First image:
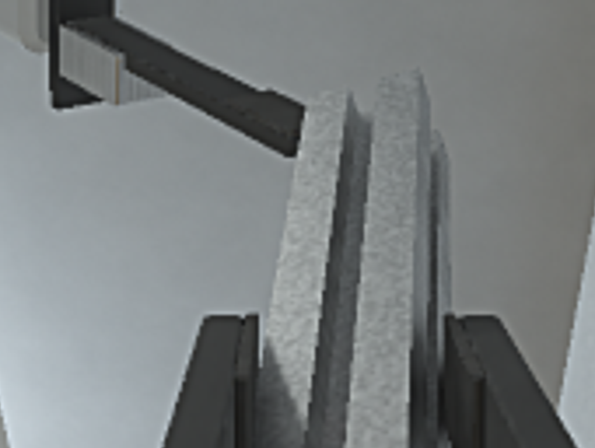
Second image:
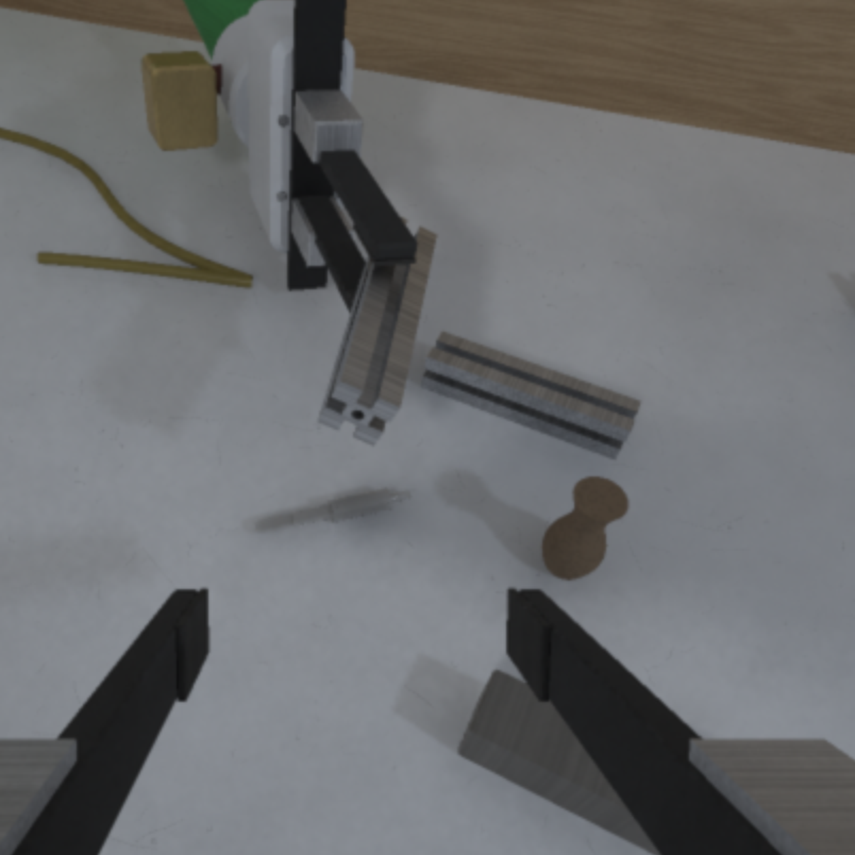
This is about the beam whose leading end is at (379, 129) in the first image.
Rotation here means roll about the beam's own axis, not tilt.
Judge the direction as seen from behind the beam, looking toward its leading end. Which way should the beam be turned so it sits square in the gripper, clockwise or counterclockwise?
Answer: clockwise

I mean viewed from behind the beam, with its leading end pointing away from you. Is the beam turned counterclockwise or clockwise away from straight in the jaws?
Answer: counterclockwise

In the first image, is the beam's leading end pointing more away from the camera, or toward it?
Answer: away

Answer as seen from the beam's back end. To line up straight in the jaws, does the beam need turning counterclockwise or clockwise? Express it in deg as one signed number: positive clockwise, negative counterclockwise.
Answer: 19
